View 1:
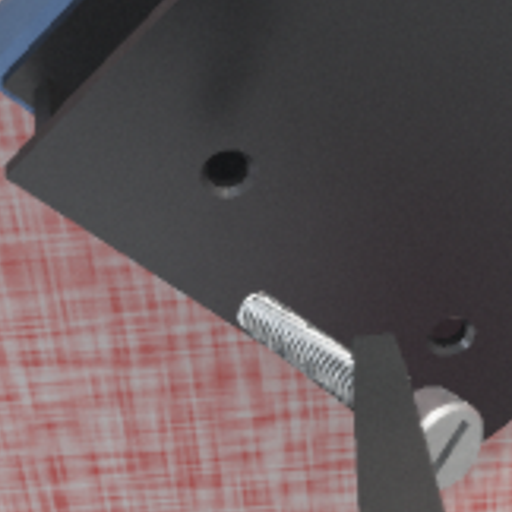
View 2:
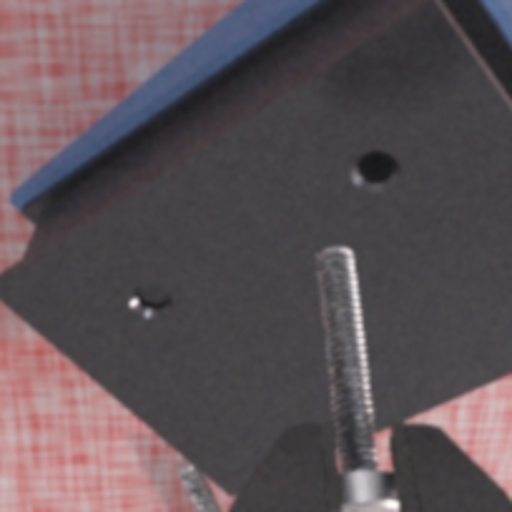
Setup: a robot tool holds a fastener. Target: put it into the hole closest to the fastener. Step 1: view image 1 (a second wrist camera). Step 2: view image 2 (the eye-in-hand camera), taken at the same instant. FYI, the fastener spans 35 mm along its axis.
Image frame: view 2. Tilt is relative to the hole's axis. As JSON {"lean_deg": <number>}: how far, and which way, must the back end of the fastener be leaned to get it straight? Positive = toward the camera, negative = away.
{"lean_deg": 24}
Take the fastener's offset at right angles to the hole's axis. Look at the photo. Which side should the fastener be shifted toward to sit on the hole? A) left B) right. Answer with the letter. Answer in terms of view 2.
B
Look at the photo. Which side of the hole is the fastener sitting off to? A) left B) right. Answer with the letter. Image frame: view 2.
A
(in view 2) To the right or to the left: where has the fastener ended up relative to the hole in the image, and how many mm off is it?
To the left, 5.0 mm
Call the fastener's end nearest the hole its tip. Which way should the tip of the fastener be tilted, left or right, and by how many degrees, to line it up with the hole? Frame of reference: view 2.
Right, 9 degrees
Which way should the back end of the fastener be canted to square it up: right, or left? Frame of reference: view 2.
It should be canted left.
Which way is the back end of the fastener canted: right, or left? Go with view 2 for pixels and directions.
It's canted right.
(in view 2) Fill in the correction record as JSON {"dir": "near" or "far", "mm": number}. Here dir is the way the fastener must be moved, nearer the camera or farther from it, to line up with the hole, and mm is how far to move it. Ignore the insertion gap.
{"dir": "far", "mm": 0.6}
